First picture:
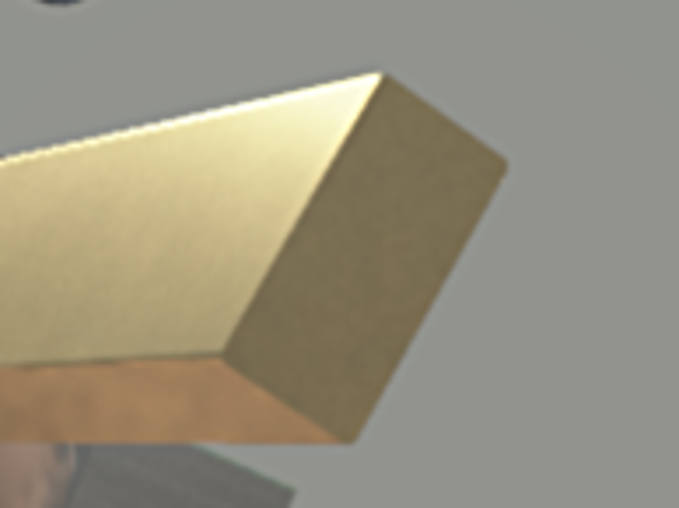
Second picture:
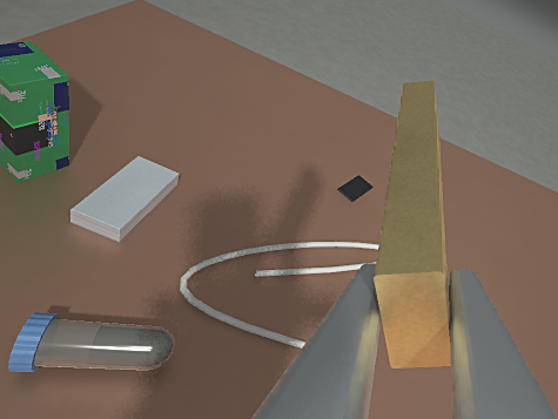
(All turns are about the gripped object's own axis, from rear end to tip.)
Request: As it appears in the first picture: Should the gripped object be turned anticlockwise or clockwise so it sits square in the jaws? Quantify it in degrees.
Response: Anticlockwise, 8.1°

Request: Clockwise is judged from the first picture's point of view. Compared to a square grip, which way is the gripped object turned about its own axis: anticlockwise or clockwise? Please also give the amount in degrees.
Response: Clockwise, 8.1°

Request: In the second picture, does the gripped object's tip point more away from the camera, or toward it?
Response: Away
